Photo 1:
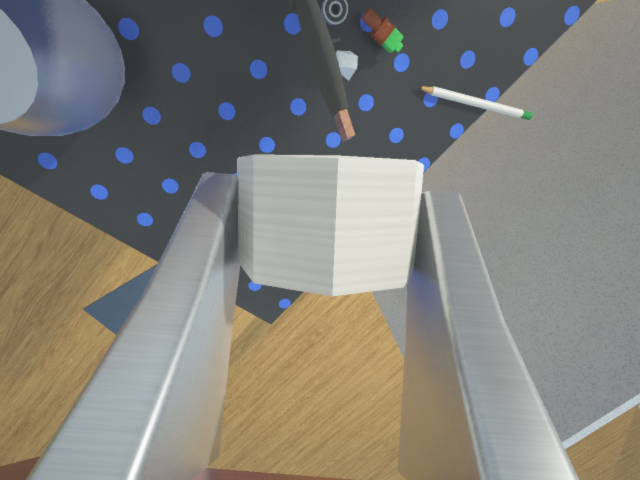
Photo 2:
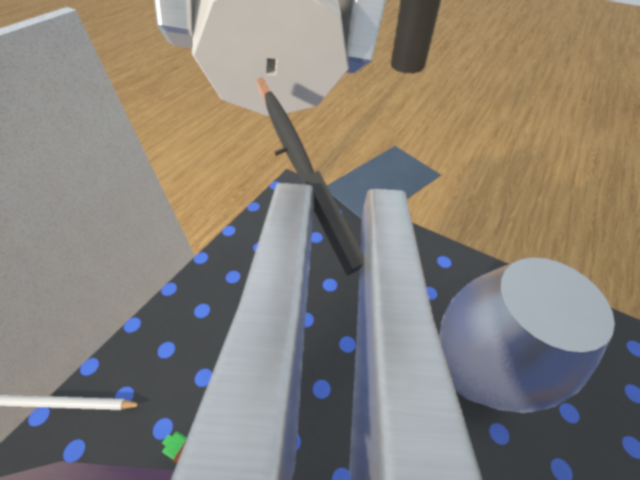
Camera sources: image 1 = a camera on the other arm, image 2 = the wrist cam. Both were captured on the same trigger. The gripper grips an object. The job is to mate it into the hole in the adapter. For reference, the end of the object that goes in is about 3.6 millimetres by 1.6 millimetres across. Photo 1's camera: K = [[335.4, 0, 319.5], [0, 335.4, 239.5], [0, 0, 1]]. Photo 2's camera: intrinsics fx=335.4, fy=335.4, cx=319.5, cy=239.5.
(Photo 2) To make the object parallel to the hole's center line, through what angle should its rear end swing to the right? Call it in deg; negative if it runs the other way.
-21
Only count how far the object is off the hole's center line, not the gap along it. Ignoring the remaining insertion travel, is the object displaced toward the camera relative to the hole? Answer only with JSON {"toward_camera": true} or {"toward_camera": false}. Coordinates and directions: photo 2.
{"toward_camera": false}
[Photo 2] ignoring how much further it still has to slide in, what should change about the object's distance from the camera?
make it closer
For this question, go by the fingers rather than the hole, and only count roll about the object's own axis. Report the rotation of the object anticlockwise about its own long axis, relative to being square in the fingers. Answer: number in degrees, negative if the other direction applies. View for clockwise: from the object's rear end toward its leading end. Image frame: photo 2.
-3
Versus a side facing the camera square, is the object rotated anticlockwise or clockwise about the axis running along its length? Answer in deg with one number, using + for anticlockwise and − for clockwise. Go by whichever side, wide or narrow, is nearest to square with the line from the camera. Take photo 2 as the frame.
-12
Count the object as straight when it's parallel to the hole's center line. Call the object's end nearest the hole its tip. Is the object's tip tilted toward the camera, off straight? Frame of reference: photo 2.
Yes.
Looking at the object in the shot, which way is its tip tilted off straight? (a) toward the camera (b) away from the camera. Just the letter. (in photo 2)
a
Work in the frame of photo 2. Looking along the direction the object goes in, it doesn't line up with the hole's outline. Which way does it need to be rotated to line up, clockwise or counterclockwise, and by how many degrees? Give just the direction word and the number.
clockwise 11
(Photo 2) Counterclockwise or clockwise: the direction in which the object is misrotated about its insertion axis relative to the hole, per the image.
counterclockwise
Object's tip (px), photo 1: [348, 138]
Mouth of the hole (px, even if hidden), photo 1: [334, 160]
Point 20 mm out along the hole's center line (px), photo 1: [338, 43]
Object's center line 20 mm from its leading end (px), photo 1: [313, 29]
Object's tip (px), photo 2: [260, 83]
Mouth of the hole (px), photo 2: [271, 66]
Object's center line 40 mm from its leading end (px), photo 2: [342, 242]
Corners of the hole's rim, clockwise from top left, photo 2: [267, 58], [276, 59], [275, 74], [266, 74]
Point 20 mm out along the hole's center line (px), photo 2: [276, 140]
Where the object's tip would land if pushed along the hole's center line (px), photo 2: [259, 69]
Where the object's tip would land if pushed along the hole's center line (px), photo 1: [347, 161]
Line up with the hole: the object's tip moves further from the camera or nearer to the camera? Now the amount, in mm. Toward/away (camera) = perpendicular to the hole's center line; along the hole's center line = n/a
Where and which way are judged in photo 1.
Nearer, 1.1 mm
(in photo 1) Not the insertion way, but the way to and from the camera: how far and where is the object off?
1.1 mm too far from the camera
